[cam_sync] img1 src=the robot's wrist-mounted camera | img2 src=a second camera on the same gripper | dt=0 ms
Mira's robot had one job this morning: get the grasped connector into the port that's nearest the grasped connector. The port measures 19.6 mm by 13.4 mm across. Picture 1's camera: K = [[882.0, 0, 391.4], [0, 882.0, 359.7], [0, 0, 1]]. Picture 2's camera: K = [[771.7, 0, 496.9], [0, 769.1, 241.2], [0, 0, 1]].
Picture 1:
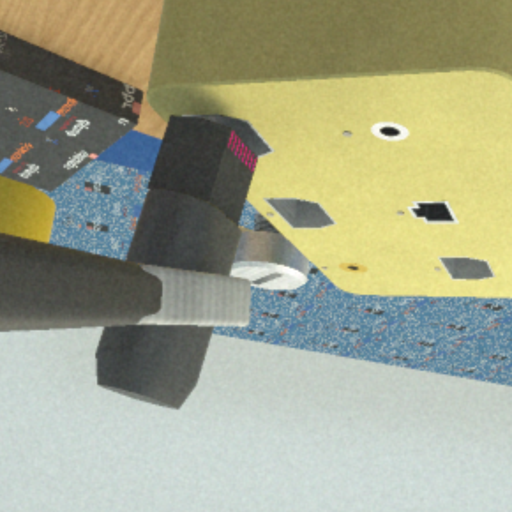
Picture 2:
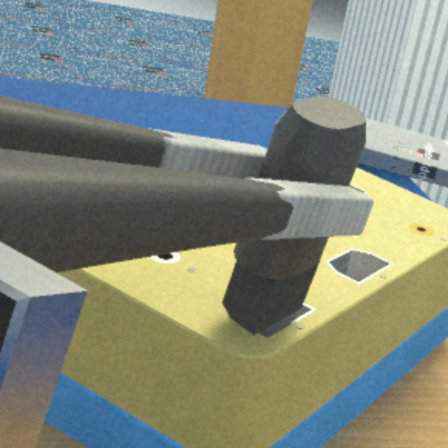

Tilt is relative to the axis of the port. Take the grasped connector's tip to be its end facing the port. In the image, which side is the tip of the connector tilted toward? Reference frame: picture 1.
Right
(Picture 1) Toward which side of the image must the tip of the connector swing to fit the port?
Left
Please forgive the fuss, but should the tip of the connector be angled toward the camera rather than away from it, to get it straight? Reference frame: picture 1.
No
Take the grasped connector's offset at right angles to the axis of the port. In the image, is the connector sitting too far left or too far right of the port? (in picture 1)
Left
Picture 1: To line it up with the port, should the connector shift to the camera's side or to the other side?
the other side
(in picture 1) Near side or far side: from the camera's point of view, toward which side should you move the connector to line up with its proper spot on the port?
Far side
